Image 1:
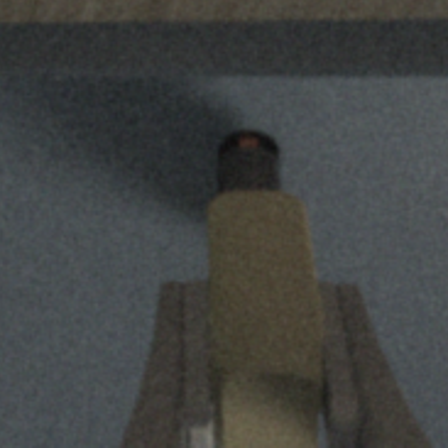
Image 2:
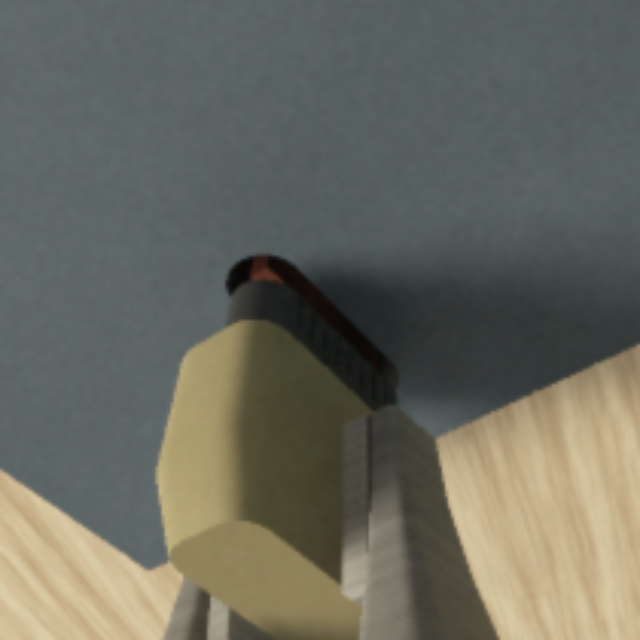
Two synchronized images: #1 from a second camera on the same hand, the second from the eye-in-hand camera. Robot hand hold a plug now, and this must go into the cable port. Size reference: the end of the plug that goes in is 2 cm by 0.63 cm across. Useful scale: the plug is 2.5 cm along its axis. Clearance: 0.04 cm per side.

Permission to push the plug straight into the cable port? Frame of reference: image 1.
Yes. It's lined up and straight, so guide it straight in.
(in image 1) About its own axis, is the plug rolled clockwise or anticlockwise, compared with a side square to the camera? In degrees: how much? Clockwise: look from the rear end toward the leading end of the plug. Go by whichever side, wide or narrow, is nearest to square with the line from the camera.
4.1 degrees clockwise
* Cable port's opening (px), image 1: (248, 196)
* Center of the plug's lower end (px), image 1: (249, 209)
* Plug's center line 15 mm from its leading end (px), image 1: (260, 333)
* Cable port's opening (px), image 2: (316, 333)
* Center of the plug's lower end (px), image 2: (317, 353)
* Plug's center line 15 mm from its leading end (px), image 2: (304, 487)
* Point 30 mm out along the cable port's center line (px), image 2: (287, 633)
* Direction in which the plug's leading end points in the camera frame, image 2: [0.05, -0.65, 0.75]
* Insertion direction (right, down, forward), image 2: [0.05, -0.65, 0.75]
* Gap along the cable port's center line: 2.2 mm
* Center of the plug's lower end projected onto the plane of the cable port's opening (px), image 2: (318, 336)
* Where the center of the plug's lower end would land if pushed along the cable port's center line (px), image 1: (248, 194)
